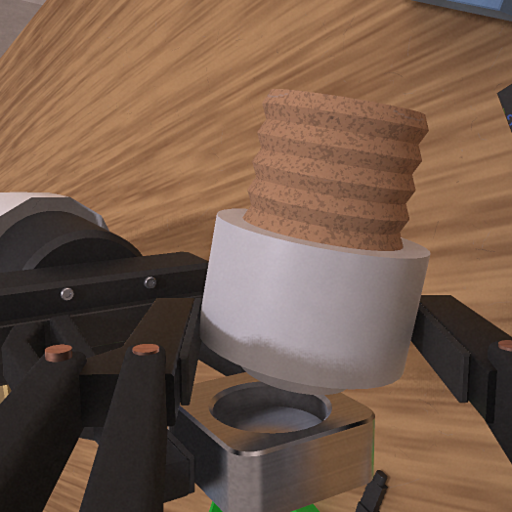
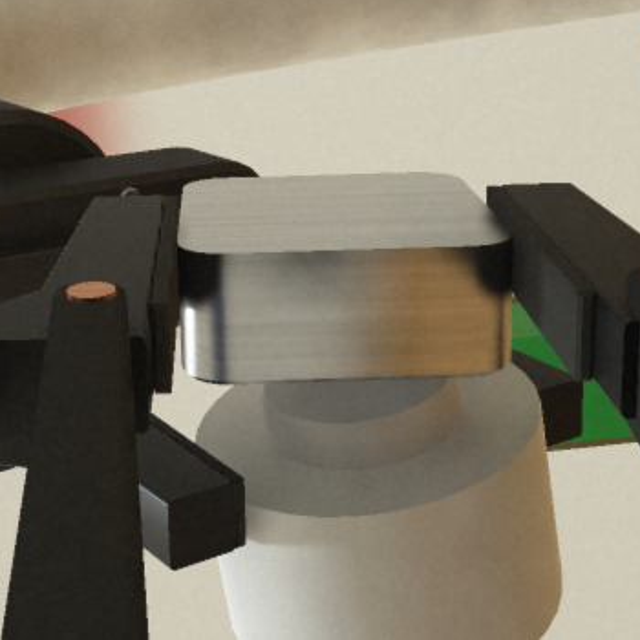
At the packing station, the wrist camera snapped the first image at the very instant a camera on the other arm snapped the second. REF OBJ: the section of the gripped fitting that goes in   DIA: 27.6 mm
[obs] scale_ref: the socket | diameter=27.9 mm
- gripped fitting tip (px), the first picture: [294, 370]
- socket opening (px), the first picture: [270, 404]
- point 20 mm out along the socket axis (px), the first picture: [269, 325]
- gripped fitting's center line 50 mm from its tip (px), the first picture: [335, 161]
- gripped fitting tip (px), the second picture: [356, 374]
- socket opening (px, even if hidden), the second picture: [331, 321]
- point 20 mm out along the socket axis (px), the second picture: [333, 461]
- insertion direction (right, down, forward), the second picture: [-0.03, -0.98, -0.18]
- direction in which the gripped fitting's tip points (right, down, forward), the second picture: [-0.18, -0.95, -0.27]
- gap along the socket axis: 9.5 mm
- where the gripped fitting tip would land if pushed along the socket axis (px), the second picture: [356, 309]
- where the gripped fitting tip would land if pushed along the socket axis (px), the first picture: [294, 408]
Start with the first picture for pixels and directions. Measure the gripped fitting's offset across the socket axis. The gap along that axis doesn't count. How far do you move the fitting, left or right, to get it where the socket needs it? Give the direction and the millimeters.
5.9 mm left
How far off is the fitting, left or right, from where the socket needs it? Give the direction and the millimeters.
5.9 mm right
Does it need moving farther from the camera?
Yes.
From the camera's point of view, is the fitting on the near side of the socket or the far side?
The near side.
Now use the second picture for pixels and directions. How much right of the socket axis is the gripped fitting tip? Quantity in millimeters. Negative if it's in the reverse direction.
3.4
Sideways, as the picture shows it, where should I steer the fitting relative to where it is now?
Further left
